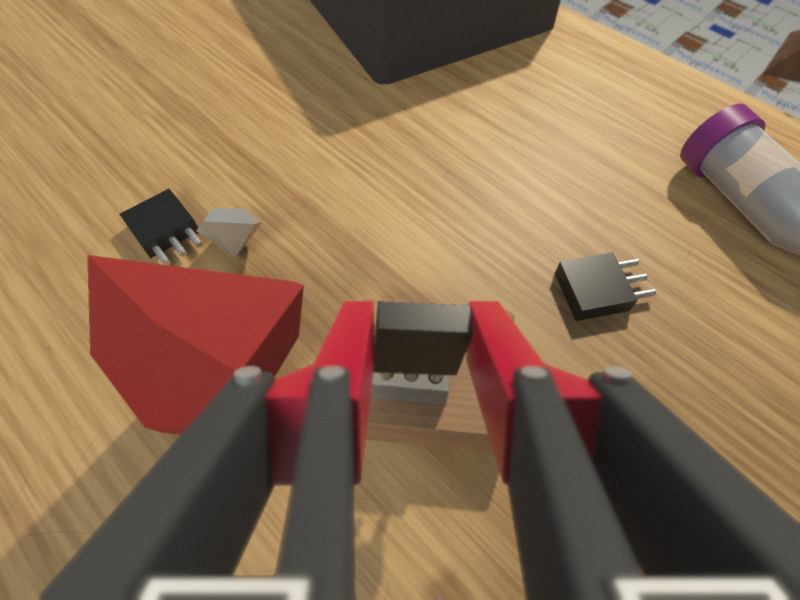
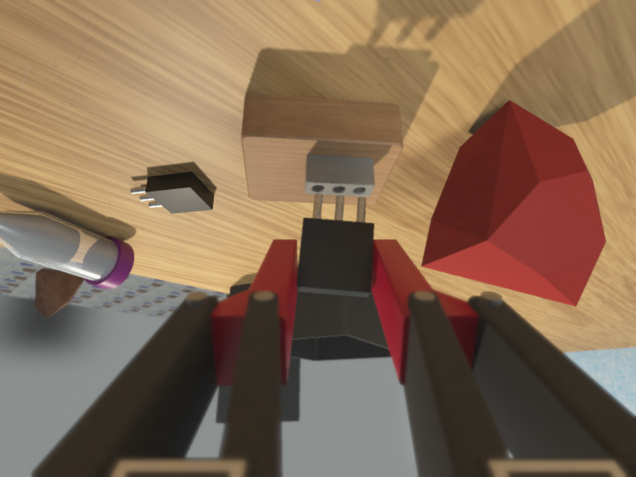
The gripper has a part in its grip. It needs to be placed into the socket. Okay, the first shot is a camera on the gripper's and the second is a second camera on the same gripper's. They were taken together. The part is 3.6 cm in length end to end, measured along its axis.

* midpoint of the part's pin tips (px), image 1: (410, 377)
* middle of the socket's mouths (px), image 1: (411, 375)
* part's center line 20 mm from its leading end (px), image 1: (418, 346)
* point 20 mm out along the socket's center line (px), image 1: (412, 348)
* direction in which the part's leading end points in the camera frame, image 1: [-0.09, 0.57, 0.82]
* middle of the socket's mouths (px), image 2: (339, 189)
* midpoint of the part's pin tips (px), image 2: (340, 196)
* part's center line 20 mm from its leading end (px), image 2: (336, 248)
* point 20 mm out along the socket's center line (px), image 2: (340, 238)
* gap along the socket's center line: 4.4 mm
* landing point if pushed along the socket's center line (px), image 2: (340, 186)
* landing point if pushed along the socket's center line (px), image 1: (410, 382)
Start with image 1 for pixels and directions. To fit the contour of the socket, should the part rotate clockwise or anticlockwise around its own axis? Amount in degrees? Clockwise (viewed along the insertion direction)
6° clockwise
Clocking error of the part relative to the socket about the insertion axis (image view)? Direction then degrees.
CCW 6 deg
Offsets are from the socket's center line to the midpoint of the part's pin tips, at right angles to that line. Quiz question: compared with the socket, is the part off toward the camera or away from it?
Toward it
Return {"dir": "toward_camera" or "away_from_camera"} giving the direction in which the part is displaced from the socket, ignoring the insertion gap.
{"dir": "toward_camera"}
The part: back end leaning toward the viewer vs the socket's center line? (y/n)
no
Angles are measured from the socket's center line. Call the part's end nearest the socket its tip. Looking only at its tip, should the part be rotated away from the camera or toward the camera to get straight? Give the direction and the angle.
Away from the camera, 4°
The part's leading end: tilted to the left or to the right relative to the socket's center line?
left
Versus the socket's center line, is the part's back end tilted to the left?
no
